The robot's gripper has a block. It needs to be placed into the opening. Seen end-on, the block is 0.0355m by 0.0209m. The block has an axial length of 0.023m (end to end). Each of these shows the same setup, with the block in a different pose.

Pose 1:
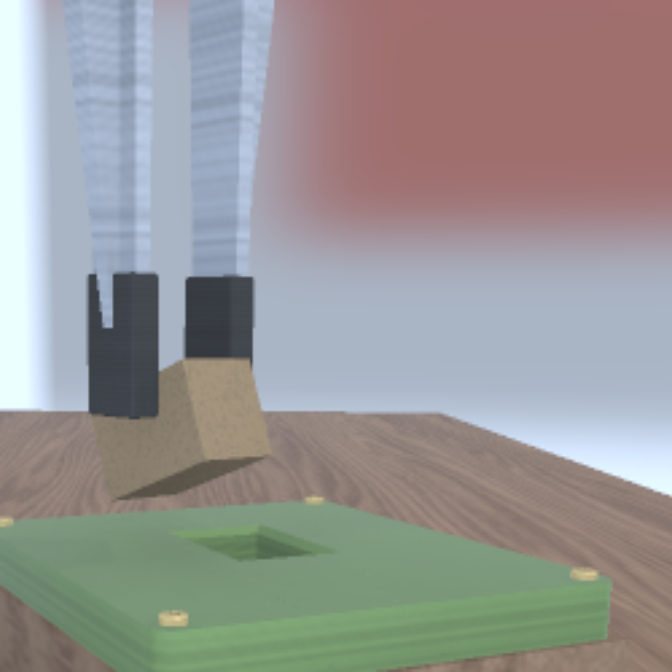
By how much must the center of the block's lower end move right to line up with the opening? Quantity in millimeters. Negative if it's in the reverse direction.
15.0
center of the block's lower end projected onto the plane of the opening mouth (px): (189, 552)

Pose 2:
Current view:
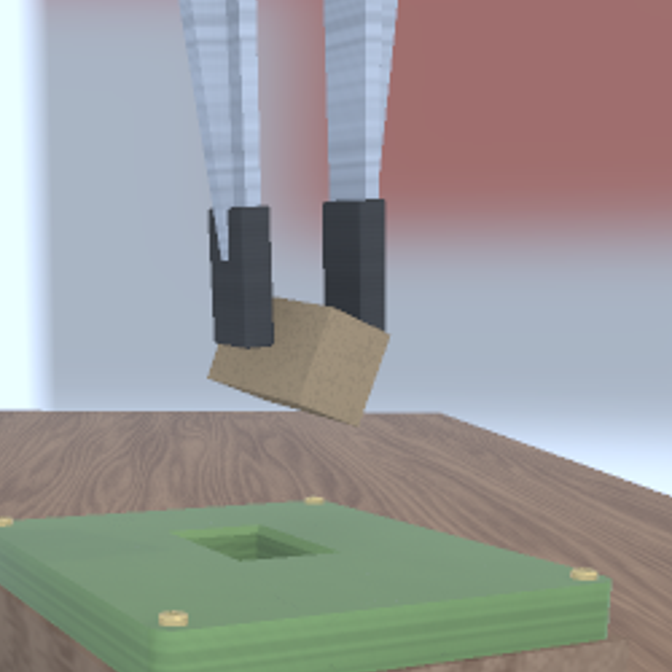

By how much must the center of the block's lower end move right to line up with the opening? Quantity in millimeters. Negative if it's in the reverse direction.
-6.8
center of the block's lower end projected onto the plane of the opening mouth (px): (277, 539)
